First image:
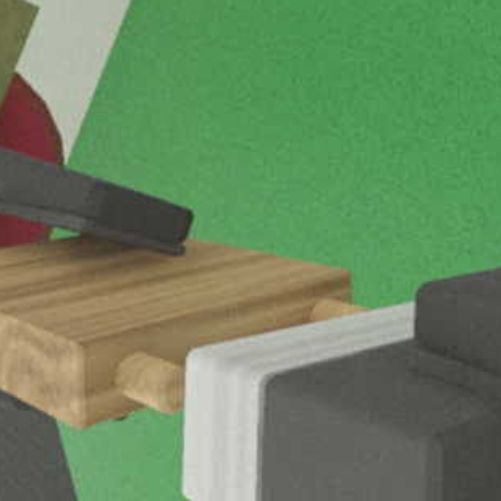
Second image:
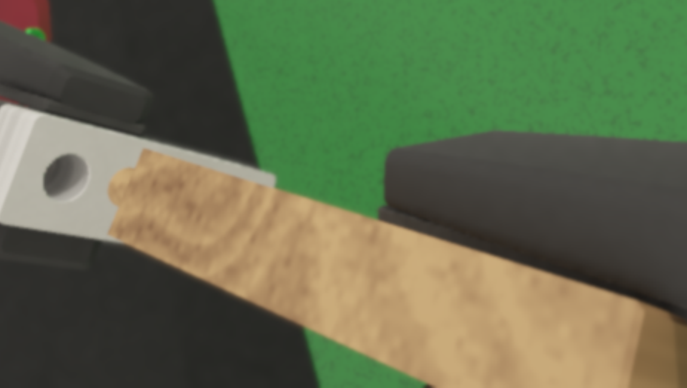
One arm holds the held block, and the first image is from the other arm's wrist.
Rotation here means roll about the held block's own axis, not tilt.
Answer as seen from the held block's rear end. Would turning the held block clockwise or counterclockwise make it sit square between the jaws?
Counterclockwise

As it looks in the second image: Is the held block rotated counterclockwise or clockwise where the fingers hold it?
Clockwise

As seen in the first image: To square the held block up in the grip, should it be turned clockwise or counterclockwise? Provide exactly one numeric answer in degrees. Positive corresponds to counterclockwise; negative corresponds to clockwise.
-23

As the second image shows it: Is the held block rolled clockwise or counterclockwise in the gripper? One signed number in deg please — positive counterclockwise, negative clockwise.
-23
